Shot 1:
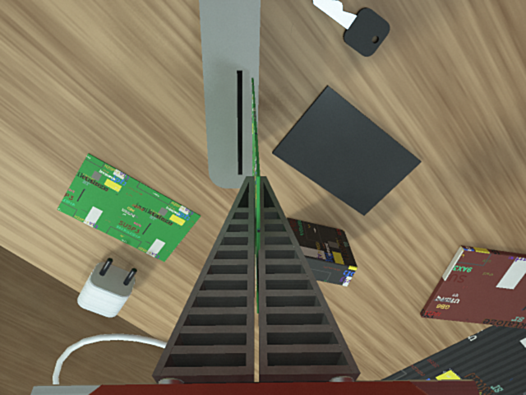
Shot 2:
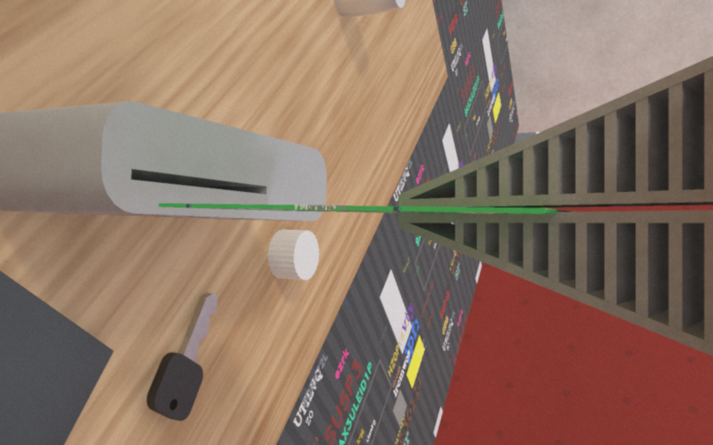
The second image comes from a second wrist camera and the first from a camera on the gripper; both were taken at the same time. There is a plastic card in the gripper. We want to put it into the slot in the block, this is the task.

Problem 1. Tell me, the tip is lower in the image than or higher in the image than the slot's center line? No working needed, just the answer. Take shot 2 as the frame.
lower

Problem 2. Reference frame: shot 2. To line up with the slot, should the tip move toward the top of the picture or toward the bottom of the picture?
up

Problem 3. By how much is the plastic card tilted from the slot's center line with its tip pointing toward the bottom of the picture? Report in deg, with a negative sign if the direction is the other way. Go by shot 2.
0

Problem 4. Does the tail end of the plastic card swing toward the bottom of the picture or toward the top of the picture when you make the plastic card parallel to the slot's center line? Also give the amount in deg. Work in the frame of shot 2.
0°

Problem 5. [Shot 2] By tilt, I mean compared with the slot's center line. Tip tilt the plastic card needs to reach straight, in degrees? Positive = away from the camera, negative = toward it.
-2°

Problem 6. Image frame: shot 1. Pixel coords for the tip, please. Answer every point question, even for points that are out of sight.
(253, 133)

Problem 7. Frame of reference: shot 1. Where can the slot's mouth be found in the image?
(239, 126)

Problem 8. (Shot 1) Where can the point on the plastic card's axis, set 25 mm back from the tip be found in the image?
(254, 157)

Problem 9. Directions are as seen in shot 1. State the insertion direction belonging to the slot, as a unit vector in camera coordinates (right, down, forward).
[-0.04, -0.53, 0.85]

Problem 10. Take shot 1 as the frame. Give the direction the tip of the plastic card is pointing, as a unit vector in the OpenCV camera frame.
[-0.04, -0.56, 0.83]

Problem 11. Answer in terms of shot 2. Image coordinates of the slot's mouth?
(209, 183)

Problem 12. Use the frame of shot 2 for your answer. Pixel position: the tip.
(234, 207)

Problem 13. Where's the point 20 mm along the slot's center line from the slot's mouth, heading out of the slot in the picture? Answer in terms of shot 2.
(270, 182)

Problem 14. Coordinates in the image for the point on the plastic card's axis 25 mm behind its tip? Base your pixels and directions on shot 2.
(313, 208)

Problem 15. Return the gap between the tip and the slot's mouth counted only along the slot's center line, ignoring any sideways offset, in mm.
8.6

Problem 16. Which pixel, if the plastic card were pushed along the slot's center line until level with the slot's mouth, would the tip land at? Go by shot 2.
(208, 207)

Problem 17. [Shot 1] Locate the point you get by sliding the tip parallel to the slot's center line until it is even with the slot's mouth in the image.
(252, 126)

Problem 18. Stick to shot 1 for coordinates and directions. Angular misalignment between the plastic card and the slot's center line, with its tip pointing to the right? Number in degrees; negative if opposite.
0
